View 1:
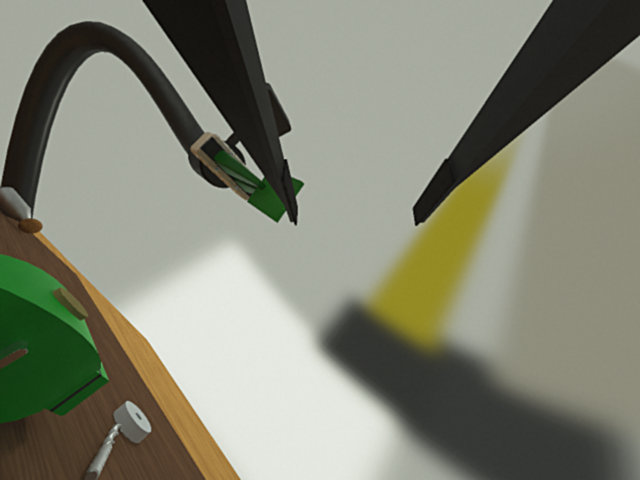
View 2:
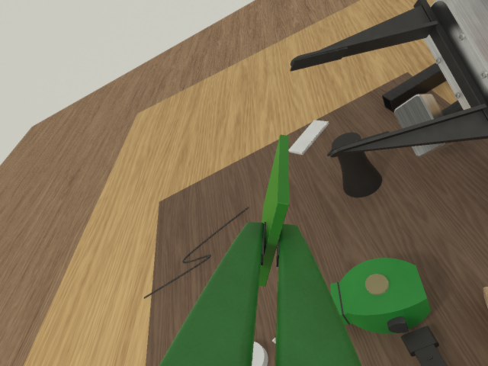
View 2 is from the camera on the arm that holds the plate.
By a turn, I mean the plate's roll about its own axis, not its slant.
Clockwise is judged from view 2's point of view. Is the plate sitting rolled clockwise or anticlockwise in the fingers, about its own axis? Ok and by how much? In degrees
Clockwise, 9°
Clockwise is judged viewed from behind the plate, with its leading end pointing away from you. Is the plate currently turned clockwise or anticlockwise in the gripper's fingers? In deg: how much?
Clockwise, 9°
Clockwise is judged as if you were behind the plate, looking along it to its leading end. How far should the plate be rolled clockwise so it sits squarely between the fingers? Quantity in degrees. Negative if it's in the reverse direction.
-9
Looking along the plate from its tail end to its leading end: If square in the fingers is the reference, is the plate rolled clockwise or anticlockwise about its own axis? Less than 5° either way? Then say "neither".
Clockwise
